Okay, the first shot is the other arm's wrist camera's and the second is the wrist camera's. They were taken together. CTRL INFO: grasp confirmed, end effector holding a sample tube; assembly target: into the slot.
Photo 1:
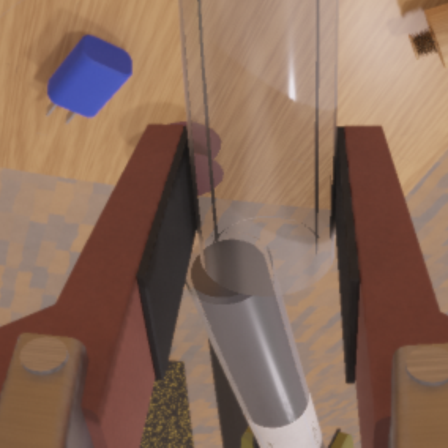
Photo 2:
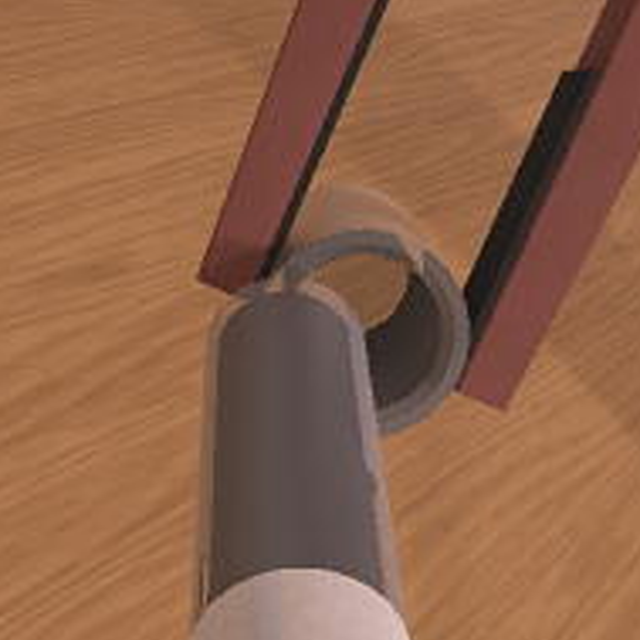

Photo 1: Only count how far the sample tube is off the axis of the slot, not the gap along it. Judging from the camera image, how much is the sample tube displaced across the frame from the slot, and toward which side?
7.1 mm toward the left
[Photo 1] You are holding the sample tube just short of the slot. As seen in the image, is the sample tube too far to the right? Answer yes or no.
No
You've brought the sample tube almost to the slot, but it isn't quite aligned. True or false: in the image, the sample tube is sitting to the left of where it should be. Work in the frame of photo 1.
True
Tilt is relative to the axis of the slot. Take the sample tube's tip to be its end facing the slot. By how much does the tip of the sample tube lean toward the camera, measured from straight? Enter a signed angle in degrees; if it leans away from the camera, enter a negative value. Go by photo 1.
12.2°
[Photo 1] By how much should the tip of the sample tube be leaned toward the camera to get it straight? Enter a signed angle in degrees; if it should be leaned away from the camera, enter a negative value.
-12.2°
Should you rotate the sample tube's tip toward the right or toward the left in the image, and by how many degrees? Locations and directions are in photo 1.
Toward the right, 8.0°
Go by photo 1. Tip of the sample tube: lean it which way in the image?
Right
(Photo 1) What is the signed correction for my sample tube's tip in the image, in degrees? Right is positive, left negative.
8.0°
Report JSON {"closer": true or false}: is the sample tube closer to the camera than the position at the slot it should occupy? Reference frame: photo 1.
{"closer": false}
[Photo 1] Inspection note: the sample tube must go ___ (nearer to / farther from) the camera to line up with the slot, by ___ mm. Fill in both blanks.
Nearer to, 4.2 mm
